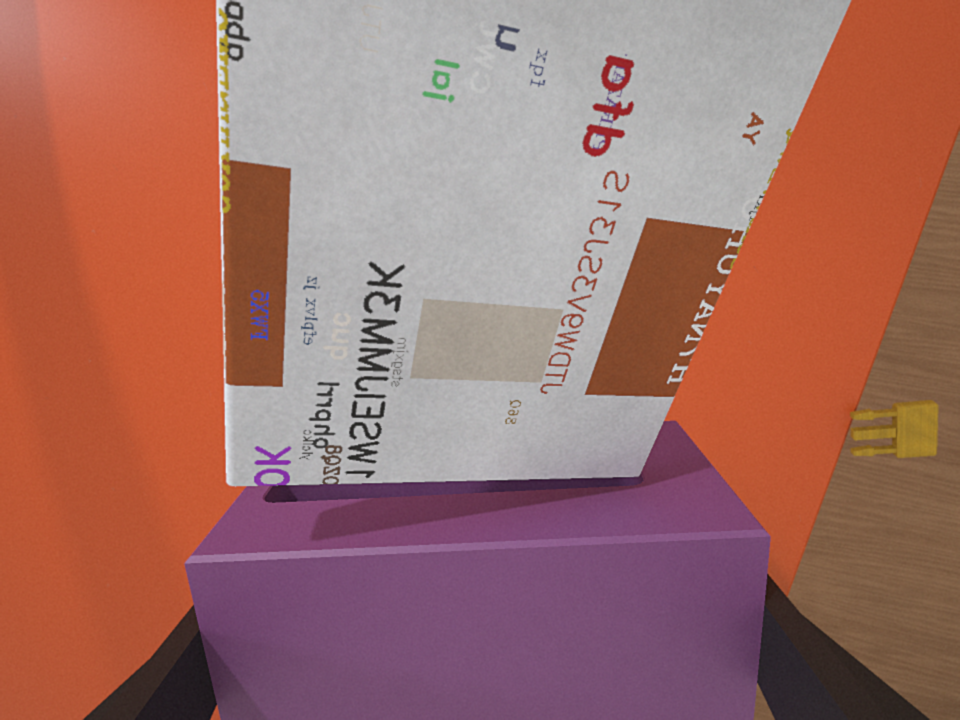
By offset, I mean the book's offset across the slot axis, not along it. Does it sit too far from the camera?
No.
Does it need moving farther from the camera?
Yes.
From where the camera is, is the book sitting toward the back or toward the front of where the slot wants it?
front
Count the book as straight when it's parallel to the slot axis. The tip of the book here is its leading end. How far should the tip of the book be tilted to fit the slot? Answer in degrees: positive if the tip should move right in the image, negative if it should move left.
+14°
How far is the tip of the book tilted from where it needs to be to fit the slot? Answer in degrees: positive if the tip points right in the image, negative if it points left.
-14°
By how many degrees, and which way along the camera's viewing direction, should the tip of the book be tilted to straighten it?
15° toward the camera
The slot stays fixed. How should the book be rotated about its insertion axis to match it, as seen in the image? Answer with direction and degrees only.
clockwise 16 degrees
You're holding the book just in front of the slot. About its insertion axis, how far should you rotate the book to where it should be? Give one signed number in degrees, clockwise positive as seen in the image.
+16°
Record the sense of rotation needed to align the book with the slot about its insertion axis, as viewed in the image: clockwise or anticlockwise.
clockwise
